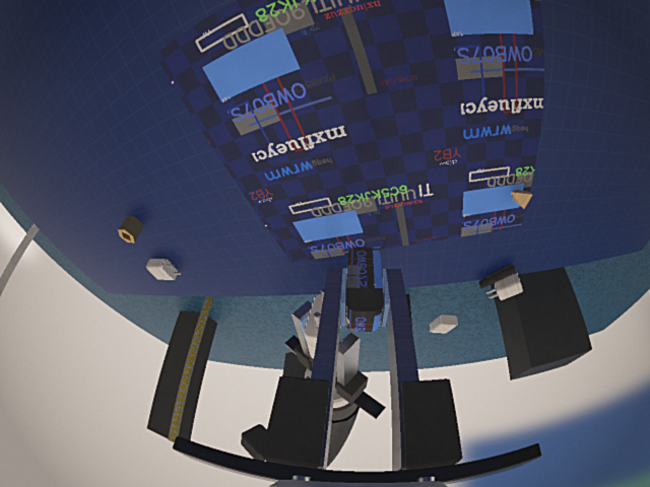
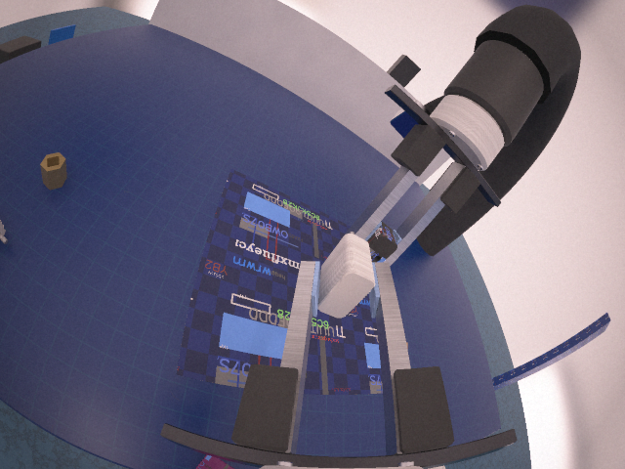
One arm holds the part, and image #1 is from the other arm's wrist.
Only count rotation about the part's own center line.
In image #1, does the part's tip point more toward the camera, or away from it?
Toward
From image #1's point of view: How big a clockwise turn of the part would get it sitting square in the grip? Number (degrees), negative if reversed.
30
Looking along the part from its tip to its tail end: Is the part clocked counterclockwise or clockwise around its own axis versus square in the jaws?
Counterclockwise
